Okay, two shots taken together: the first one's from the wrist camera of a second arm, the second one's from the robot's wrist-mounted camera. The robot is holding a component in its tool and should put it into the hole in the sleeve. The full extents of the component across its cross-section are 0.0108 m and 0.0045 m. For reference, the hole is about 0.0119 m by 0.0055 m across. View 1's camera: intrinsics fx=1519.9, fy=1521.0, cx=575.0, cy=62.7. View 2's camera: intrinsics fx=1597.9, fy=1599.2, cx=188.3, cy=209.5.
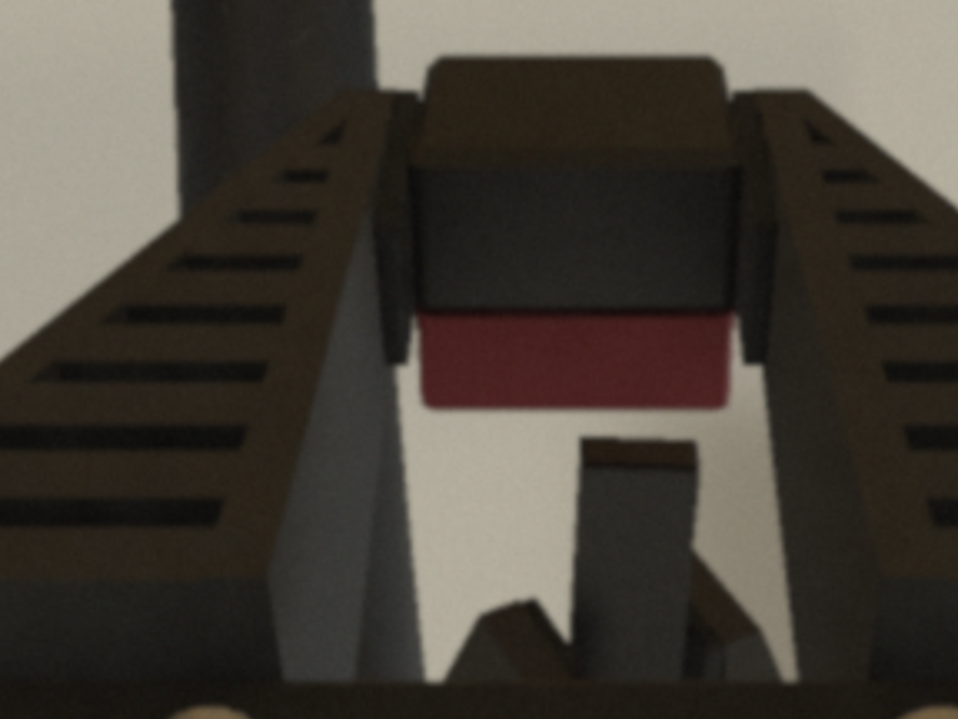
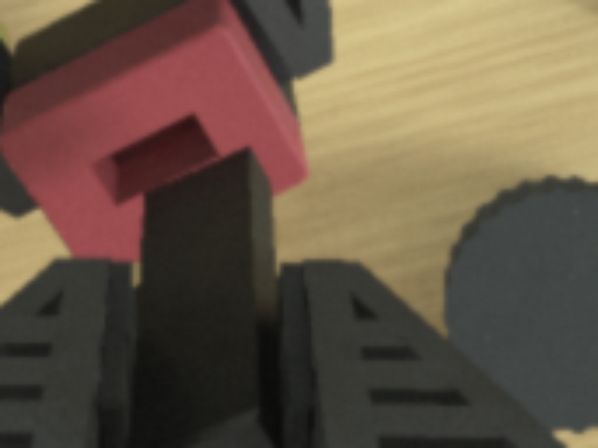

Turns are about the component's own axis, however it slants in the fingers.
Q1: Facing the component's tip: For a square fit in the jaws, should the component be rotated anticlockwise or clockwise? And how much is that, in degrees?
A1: Anticlockwise, 29 degrees
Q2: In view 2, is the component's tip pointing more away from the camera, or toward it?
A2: Away
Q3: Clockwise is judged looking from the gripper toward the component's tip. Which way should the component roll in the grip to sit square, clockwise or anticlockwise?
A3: Clockwise
